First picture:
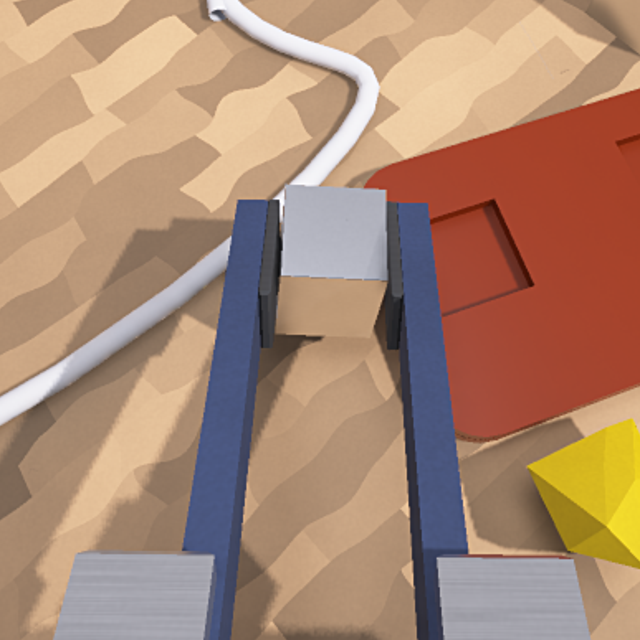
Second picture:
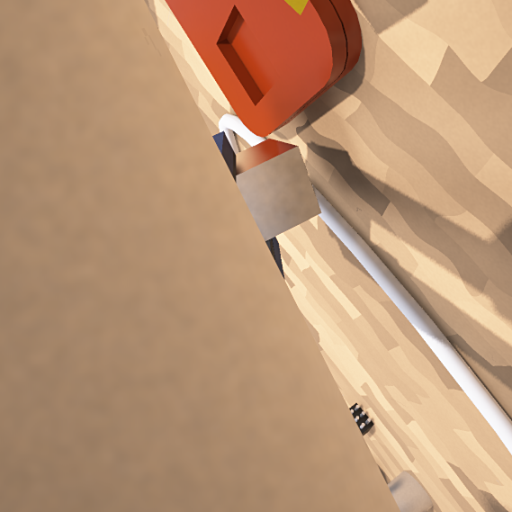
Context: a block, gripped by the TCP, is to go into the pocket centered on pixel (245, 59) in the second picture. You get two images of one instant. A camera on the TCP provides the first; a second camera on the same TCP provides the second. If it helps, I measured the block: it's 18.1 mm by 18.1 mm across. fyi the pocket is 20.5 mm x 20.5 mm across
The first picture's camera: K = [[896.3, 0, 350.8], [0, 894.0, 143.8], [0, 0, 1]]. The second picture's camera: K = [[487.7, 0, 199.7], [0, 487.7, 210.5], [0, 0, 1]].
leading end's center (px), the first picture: (323, 292)
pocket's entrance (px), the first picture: (469, 255)
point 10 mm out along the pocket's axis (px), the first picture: (477, 238)
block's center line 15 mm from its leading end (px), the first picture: (330, 257)
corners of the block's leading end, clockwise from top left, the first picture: (279, 249), (368, 253), (370, 338), (275, 334)
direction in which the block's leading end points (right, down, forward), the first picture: [-0.11, 0.56, 0.82]
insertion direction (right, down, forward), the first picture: [-0.04, 0.45, 0.89]
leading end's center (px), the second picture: (294, 173)
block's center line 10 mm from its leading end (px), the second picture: (260, 190)
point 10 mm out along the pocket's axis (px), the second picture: (213, 76)
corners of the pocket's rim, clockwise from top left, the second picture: (234, 4), (280, 77), (255, 106), (216, 44)
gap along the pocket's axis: 5.0 mm
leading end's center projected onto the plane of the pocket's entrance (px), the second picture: (309, 164)
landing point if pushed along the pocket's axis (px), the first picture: (323, 300)
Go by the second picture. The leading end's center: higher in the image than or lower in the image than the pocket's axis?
lower
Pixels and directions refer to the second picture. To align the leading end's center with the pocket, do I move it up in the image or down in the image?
up
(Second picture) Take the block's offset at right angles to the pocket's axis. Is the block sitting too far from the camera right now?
No
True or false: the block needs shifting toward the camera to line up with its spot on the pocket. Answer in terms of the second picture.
False
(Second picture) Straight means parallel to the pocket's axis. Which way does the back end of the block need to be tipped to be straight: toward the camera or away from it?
The back end needs to be tipped toward the camera.
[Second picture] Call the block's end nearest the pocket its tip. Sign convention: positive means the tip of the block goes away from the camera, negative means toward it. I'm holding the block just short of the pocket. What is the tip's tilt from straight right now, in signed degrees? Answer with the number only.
-7
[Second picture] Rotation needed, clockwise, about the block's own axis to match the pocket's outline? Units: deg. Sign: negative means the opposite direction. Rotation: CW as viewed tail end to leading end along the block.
-20
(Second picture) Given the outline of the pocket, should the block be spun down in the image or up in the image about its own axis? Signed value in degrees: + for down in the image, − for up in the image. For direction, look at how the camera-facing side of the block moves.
-20
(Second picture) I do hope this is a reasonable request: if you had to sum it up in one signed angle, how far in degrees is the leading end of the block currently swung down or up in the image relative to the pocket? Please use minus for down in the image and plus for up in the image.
-5°
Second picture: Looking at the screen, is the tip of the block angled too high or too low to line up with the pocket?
Too low
